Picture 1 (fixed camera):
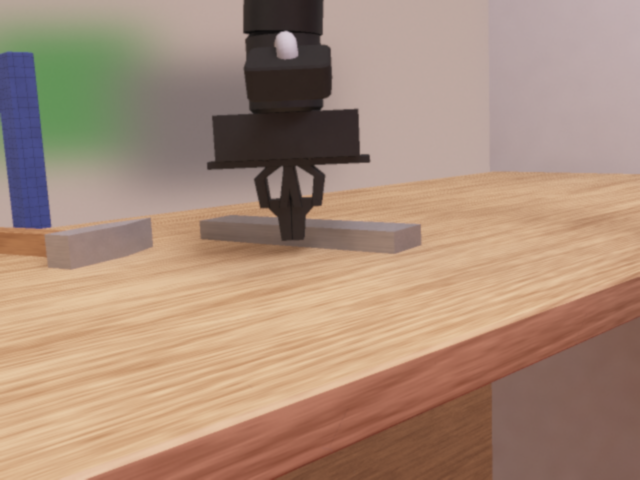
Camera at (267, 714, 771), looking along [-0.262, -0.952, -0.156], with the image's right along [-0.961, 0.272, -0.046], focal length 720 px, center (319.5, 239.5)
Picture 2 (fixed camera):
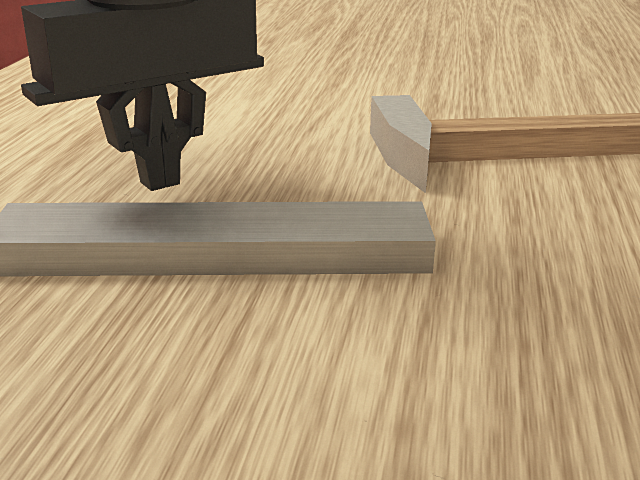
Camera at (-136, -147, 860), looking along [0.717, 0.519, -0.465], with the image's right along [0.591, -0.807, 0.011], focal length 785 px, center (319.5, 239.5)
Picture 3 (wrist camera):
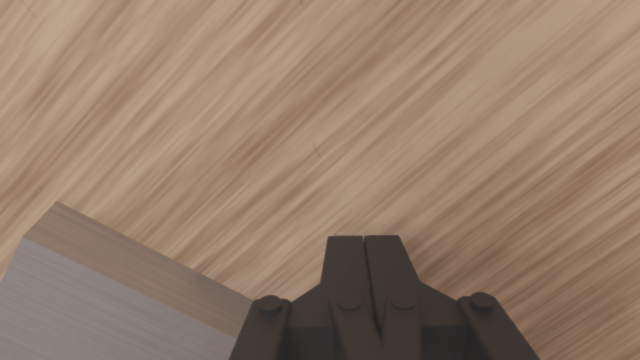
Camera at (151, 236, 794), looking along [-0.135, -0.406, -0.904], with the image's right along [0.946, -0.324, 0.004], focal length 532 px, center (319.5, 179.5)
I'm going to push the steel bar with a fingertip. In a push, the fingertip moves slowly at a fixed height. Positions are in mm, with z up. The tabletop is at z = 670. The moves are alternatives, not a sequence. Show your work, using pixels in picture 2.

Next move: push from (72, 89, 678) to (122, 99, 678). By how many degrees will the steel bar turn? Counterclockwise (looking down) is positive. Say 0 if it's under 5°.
Center of mass: (213, 237)
Path: (168, 277) to (226, 232)
Looking along the push, its line passes 2 mm right of the center of mass.
That leaves almost no lever to turn it.
Answer: 0

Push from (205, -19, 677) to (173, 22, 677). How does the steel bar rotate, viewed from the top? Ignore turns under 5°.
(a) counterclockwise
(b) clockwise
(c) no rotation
Center of mass: (213, 237)
Path: (511, 238) to (409, 238)
The line of the push goes through the center of mass.
That leaves almost no lever to turn it.
Answer: c
